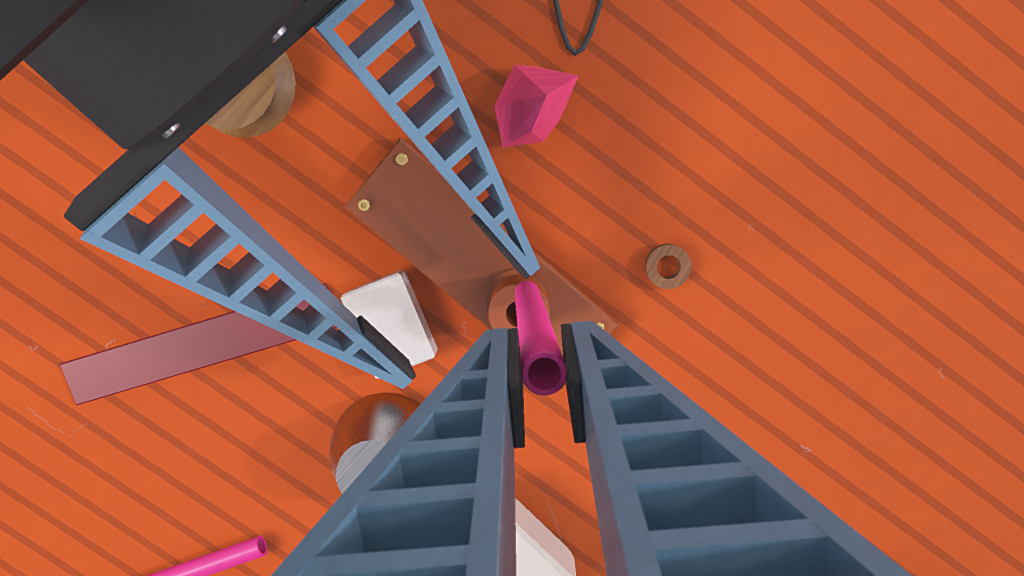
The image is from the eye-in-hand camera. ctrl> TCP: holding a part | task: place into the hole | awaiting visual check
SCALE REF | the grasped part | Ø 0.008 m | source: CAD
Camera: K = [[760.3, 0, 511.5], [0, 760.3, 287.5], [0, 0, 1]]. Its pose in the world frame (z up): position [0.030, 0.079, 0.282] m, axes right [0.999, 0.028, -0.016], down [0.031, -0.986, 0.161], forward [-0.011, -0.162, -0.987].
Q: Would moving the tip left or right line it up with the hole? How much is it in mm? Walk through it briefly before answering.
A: Tip at x=527, y=292, hole at x=519, y=314
Gap along the axis ≈ 2.3 mm
Pushed straight in, it lands at x=526, y=291
Its miss has a component of 7.7 px right
Scale that way ≈ 3.02 px/mm
Offset = 7.7 / 3.02 = 2.5 mm
Answer: Left, 2.5 mm

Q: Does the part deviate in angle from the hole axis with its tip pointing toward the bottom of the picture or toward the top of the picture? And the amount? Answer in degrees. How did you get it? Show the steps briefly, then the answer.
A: Tip at x=527, y=292
50 mm back along its center line: x=531, y=315
If it were straight, that would be at x=527, y=324
The difference has a component of 8.9 px toward the top of the picture
At about 3.73 px/mm, that's 8.9 / 3.73 = 2.4 mm
Its tail end leans asin(2.4 / 50) = 3° that way, so its tip points toward the bottom of the picture
Answer: Down, 3 degrees

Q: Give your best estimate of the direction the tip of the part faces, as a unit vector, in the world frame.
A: [-0.02, -0.05, -1.00]

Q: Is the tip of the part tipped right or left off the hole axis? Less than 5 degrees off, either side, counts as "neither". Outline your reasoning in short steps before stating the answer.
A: Tip at x=527, y=292
50 mm back along its center line: x=531, y=315
If it were straight, that would be at x=527, y=324
The difference has a component of 4.3 px right
At about 3.81 px/mm, that's 4.3 / 3.81 = 1.1 mm
Its tail end leans asin(1.1 / 50) = 1° that way, so its tip points left
Answer: neither

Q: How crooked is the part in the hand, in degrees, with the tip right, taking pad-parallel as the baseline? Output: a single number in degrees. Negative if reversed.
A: -2

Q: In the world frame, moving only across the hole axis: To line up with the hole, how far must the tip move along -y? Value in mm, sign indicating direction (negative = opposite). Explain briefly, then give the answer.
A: Move right ≈ -2.5 mm, along [1.00, 0.03, 0.00]
Move toward the bottom of the picture ≈ 7.6 mm, along [0.03, -1.00, 0.00]
y: -2.5 × 0.03 + 7.6 × -1.0 = -7.7 mm
Answer: 7.7

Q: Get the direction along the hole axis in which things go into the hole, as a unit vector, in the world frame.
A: [0.00, 0.00, -1.00]

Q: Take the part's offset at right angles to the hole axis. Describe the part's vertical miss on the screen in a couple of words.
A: Too far up

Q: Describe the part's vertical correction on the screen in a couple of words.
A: Move it down

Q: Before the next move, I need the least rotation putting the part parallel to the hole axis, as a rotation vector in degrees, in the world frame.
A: [3, -1, 0]
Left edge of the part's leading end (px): x=514, y=292
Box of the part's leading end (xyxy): [514, 280, 539, 304]
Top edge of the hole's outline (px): x=519, y=300
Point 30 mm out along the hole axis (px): x=518, y=334
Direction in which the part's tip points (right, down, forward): [-0.01, -0.11, 0.99]
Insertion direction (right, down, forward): [0.02, -0.16, 0.99]
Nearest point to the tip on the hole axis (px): x=519, y=315
